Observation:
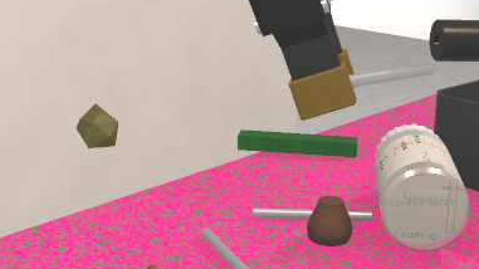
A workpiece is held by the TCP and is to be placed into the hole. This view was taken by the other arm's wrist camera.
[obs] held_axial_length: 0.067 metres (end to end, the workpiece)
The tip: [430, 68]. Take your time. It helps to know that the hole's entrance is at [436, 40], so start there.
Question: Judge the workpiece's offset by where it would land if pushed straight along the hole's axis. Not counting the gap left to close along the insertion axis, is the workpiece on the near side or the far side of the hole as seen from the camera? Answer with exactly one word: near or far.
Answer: far
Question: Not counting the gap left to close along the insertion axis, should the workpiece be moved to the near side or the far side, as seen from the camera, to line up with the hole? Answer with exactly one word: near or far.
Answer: near
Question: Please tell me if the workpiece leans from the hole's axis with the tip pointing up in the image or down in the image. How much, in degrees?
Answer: 6 deg up
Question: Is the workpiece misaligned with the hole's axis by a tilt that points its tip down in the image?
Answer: no
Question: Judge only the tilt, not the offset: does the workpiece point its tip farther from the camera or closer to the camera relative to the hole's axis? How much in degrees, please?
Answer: 25 deg farther
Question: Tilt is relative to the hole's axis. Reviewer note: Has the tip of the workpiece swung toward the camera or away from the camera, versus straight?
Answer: The tip has swung 25° away from the camera.
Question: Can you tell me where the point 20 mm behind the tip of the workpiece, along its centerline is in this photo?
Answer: [395, 74]
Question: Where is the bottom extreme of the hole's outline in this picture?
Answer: [436, 47]
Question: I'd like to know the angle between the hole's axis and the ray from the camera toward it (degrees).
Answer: 70
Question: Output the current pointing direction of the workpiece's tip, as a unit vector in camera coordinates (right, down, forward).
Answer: [0.76, -0.14, 0.63]
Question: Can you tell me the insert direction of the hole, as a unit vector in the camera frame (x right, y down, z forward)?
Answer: [0.97, 0.00, 0.25]
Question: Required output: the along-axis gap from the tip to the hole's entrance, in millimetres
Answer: 1
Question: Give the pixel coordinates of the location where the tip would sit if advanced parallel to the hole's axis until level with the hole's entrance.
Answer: [433, 68]
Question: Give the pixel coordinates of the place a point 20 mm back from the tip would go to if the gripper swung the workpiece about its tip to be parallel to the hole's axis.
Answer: [384, 68]
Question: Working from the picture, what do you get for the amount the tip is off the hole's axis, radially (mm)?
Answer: 12
